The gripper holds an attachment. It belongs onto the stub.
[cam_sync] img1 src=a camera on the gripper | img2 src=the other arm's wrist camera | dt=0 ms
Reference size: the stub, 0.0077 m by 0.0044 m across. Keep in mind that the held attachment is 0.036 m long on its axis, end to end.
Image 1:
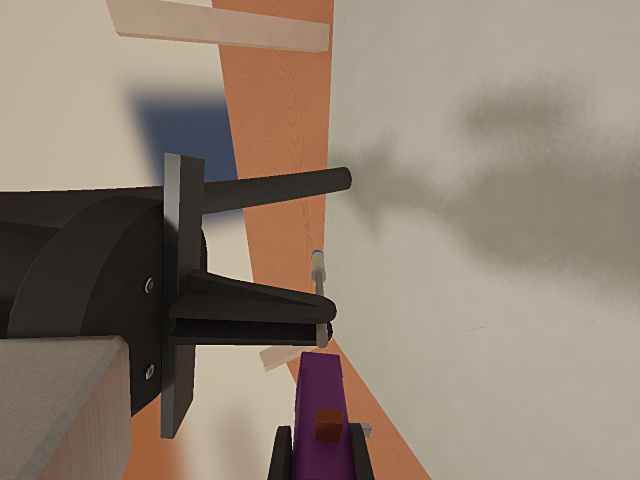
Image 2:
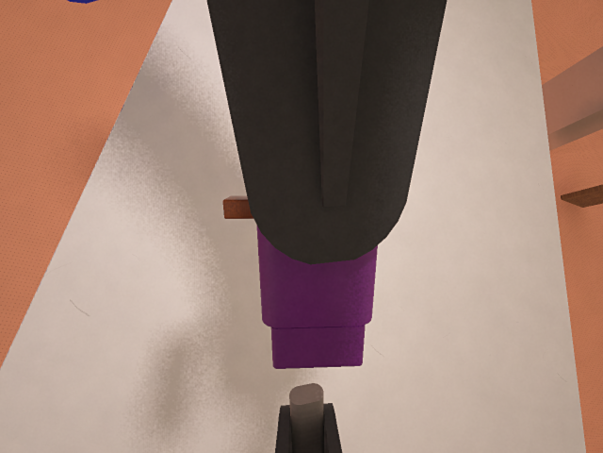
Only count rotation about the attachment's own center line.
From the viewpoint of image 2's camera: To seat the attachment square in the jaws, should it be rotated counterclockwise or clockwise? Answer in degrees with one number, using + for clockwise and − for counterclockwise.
-9
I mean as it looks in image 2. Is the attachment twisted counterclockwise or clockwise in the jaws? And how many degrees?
Clockwise, 9°
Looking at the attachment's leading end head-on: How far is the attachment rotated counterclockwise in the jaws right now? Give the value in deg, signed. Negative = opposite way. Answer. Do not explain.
9
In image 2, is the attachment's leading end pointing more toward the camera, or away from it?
Away
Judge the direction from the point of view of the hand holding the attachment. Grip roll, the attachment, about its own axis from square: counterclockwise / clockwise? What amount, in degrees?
Clockwise, 9°
